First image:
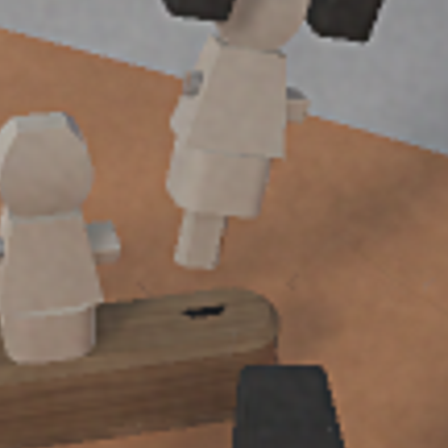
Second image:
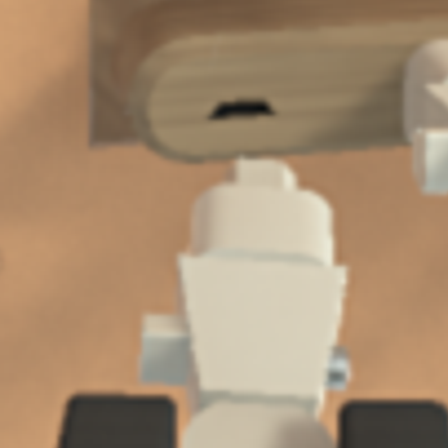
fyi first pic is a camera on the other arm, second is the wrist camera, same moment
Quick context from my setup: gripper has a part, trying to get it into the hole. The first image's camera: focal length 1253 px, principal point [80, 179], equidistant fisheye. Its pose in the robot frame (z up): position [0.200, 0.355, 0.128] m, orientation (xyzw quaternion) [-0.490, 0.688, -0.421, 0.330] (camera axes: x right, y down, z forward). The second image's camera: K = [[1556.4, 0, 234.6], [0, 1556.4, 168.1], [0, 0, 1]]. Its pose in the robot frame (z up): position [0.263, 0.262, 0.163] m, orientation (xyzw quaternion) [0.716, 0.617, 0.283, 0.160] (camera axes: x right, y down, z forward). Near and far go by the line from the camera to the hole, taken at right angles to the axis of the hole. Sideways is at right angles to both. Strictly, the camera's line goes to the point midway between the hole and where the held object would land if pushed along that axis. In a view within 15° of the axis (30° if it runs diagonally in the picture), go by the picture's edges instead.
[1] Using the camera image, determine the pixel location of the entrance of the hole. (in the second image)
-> [242, 108]
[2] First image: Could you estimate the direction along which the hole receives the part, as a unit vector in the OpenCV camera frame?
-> [0.00, 0.80, 0.60]
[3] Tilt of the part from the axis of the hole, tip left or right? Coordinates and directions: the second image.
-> Right
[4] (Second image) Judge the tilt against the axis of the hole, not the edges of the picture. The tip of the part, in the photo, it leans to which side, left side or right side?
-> right
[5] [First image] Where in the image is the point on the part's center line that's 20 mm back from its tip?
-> [223, 154]
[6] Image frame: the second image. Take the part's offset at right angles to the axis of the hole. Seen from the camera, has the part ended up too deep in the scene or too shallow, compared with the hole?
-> Too deep
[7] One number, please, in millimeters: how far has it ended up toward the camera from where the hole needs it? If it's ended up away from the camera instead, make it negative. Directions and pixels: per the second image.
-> -4 mm
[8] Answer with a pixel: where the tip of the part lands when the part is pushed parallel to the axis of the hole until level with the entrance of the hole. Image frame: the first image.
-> [195, 295]
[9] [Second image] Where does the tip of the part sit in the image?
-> [260, 165]
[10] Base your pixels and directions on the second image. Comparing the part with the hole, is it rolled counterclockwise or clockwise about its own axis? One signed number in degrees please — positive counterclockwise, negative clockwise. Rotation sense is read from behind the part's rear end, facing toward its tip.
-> -2
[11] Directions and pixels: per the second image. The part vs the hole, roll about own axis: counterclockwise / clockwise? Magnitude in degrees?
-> 2° clockwise
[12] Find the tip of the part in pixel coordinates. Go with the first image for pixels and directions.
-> [197, 265]
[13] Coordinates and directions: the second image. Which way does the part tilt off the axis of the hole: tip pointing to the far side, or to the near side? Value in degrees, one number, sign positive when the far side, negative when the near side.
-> -6
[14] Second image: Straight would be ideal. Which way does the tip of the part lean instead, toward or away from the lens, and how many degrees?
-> Toward the lens, 6°
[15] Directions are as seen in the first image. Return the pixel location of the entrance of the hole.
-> [204, 312]
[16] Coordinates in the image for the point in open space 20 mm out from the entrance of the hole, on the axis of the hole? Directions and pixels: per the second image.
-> [284, 179]
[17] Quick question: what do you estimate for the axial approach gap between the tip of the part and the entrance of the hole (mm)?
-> 7
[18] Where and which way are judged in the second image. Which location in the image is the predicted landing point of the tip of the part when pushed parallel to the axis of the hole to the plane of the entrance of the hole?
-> [246, 142]
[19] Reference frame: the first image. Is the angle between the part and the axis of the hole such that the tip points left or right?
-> Left
